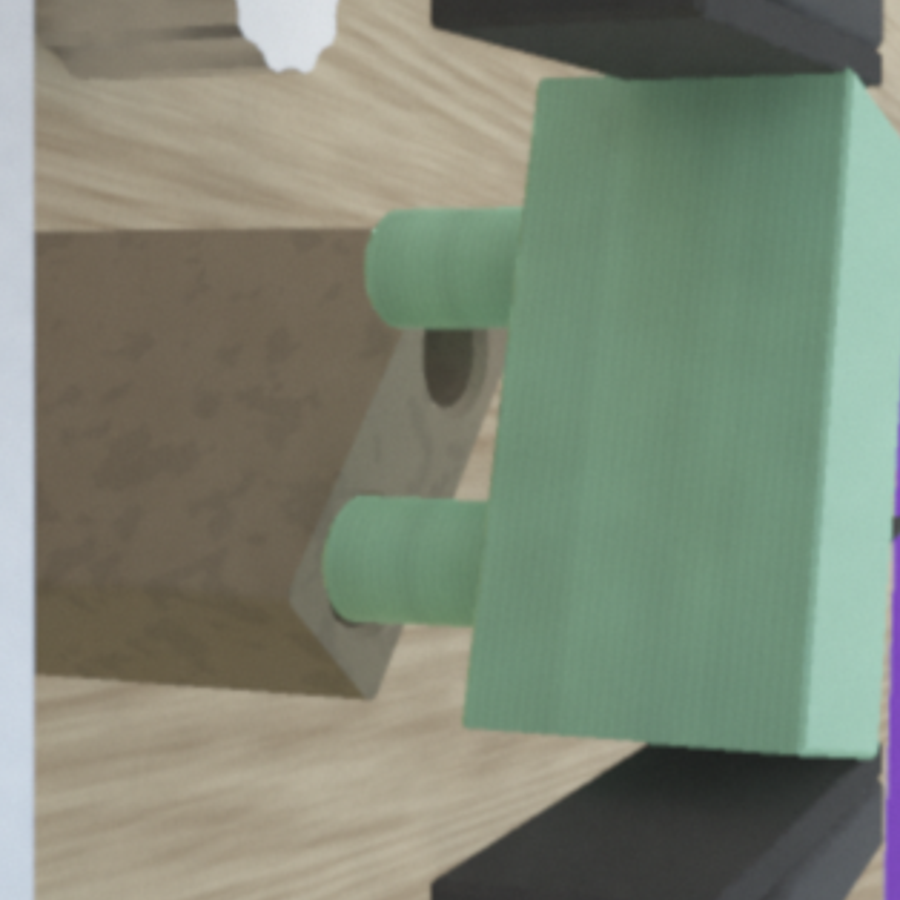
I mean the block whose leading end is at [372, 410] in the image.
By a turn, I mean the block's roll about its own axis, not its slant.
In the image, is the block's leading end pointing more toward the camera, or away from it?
Away

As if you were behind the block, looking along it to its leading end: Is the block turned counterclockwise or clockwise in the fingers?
Clockwise

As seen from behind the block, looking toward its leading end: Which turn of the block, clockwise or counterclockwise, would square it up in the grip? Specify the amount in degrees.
Counterclockwise, 15 degrees
